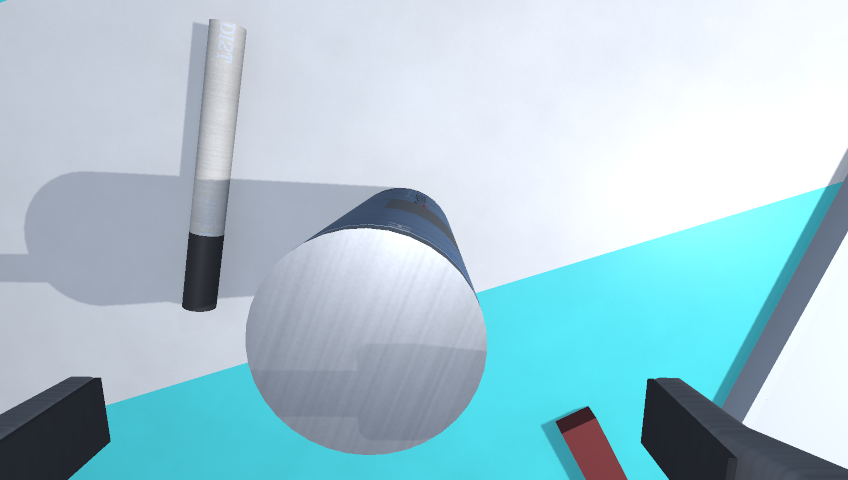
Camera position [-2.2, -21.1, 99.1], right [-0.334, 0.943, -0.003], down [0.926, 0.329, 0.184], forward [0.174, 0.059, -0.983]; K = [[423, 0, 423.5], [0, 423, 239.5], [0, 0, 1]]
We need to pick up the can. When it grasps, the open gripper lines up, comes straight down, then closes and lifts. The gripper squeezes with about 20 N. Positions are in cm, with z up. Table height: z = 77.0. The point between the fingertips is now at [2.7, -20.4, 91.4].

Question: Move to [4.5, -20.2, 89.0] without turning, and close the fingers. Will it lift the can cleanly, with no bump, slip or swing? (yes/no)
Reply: no

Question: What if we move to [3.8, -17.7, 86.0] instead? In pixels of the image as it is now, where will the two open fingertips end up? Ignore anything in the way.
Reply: [302, 368] and [623, 369]
